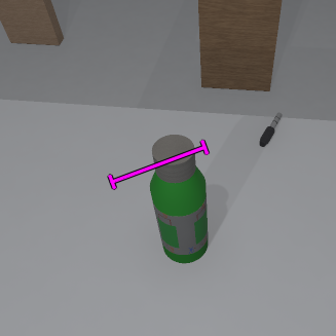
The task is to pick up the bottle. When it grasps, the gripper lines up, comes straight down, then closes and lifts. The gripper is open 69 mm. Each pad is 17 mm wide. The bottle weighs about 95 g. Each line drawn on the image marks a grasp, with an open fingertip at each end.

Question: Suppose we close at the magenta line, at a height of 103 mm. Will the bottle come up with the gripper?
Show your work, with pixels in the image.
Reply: Open fingertips: [112, 181] and [204, 147]
Way in: clear.
The fingers overlap it by 16 mm from their tips.
Width at the pads: 29 mm
Once gripped, the pads press on it head-on.
Weight: about 95 g
Center of mass: [181, 208], 7 mm horizontally from the middle of where it's gripped
The pads can hold that.
Answer: Yes
